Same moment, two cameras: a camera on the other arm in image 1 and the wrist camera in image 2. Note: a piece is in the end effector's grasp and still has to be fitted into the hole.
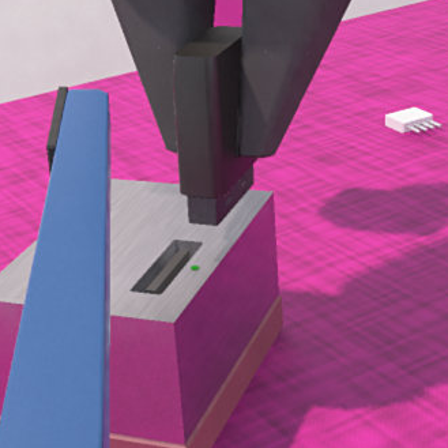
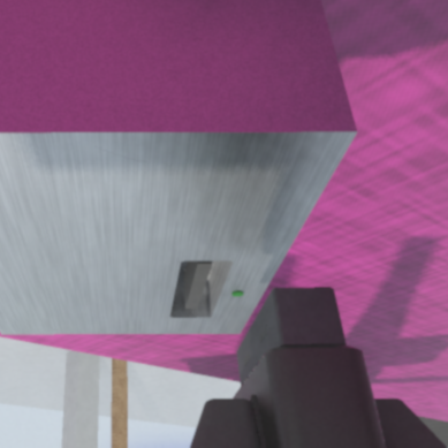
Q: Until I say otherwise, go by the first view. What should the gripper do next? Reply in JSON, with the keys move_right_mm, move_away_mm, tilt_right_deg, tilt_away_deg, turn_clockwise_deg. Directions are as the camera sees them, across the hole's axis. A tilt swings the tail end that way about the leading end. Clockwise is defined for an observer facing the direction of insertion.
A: {"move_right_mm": -14.2, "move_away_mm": -10.9, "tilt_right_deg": -1, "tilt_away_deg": -1, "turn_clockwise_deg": 0}
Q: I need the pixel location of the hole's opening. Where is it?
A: [168, 265]
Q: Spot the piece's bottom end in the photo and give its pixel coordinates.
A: [222, 202]
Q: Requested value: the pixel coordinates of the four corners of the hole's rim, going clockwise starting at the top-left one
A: [174, 239], [204, 242], [161, 295], [128, 291]
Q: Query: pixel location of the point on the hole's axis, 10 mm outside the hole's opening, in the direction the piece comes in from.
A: [164, 227]
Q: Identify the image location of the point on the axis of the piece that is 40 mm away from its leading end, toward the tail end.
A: [213, 42]
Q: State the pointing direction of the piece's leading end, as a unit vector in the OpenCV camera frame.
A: [0.05, 0.94, 0.33]
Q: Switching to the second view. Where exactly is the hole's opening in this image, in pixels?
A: [197, 292]
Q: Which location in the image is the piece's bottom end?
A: [278, 323]
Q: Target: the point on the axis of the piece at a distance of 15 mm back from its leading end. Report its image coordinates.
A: [297, 442]
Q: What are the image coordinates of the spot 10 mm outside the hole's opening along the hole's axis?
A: [202, 352]
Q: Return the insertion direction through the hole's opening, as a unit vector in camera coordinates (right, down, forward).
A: [0.00, -0.84, 0.54]
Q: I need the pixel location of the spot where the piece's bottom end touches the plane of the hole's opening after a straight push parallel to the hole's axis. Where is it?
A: [268, 255]
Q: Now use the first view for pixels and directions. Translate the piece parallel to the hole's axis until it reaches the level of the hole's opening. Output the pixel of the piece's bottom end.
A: [225, 240]
